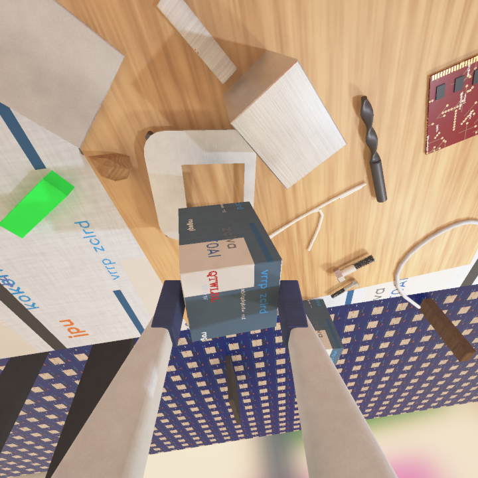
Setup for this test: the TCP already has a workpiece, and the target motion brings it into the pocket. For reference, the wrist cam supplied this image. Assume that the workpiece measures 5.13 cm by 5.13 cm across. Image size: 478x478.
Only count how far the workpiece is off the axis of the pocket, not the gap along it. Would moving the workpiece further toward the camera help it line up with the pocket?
Yes

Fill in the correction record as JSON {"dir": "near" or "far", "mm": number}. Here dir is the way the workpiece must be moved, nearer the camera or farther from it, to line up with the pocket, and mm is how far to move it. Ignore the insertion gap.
{"dir": "near", "mm": 10.5}

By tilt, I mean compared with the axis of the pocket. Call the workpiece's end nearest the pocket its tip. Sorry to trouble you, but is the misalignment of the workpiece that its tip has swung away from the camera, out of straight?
Yes

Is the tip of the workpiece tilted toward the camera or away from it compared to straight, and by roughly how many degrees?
Away from the camera, 6°

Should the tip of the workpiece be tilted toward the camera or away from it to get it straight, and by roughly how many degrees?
Toward the camera, 6°

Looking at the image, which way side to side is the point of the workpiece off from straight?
Left

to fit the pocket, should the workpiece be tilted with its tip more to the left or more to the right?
right

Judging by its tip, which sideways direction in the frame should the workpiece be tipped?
Right
